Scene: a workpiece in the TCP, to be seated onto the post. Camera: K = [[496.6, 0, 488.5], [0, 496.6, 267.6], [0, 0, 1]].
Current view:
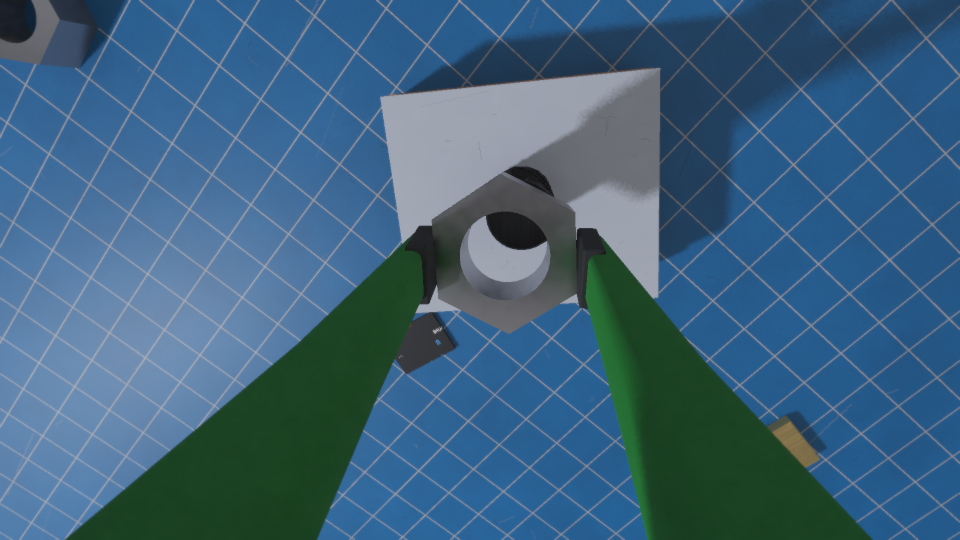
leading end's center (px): (507, 243)
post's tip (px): (521, 216)
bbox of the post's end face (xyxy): [487, 181, 555, 248]
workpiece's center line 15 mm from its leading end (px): (505, 252)
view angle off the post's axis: 12°
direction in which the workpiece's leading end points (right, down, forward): [0.07, -0.22, 0.97]
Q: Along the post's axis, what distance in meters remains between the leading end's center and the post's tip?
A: Unclear from nearly end-on: probably 0.000 to 0.010 m. A look from the side would help.
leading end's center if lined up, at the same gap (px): (521, 220)
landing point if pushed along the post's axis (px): (507, 238)
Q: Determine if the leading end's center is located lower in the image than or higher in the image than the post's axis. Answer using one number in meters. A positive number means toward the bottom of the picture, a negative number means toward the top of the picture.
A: 0.007
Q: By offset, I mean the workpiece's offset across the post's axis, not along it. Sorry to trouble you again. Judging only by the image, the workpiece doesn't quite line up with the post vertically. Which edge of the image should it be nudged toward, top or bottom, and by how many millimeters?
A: Top, 7 mm
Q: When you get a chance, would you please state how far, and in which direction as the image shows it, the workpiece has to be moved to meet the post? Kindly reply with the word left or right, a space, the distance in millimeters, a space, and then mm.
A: right 4 mm
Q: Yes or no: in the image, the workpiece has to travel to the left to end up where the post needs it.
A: No
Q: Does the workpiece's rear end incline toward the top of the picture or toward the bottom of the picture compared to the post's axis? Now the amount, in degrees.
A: up, 5°
